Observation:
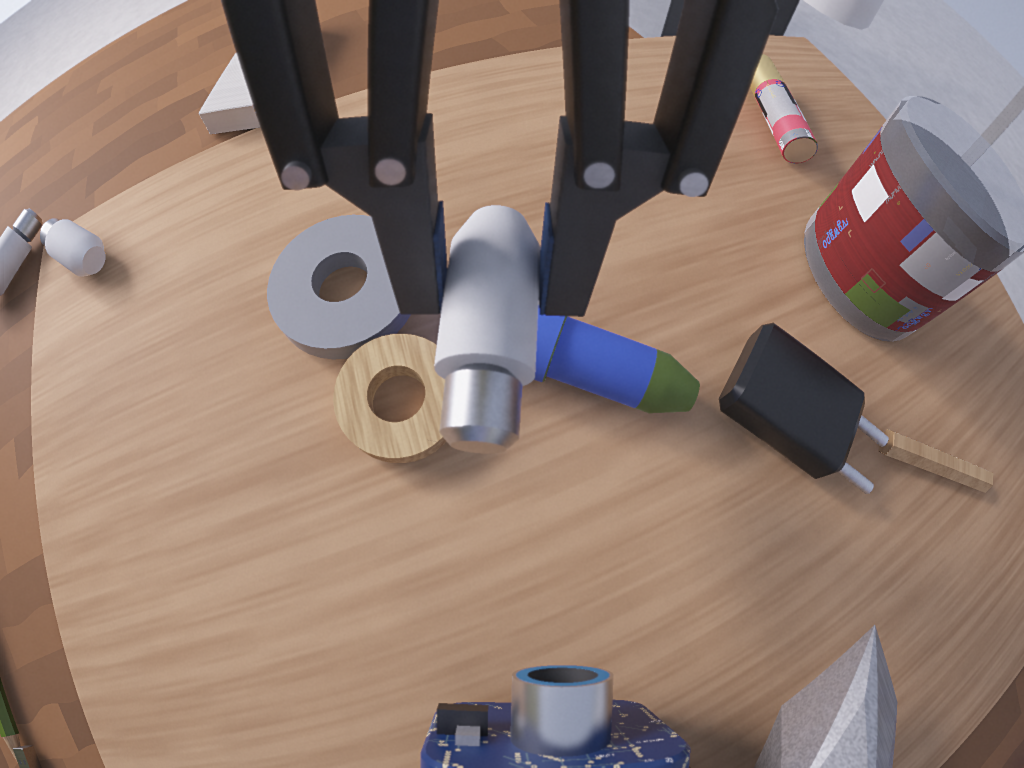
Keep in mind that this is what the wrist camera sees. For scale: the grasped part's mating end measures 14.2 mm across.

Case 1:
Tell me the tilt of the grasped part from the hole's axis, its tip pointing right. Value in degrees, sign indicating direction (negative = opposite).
-2
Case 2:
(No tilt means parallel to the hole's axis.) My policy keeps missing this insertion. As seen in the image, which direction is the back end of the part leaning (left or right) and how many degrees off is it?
Right, 2 degrees
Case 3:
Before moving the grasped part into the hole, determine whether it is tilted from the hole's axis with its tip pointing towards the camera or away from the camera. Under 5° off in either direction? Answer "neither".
neither
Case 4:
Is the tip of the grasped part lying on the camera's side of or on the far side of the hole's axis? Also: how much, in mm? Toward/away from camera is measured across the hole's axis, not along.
21.3 mm to the camera's side
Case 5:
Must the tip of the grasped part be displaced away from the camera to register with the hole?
yes
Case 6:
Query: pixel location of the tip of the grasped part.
[478, 447]
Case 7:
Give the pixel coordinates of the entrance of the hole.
[562, 674]
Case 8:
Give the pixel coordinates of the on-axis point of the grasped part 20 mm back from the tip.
[487, 343]
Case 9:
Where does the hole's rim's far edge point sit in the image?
[560, 667]
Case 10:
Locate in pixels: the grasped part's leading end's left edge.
[450, 445]
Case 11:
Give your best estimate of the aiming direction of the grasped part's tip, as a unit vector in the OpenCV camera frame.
[-0.06, 0.94, -0.34]
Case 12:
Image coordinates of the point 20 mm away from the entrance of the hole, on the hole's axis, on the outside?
[564, 583]
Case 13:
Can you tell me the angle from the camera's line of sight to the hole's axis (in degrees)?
77
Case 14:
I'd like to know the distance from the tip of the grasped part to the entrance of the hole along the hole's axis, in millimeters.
44.6
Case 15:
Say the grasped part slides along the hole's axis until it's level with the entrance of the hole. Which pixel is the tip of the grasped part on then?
[471, 700]
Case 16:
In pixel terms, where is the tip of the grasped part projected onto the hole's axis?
[565, 469]
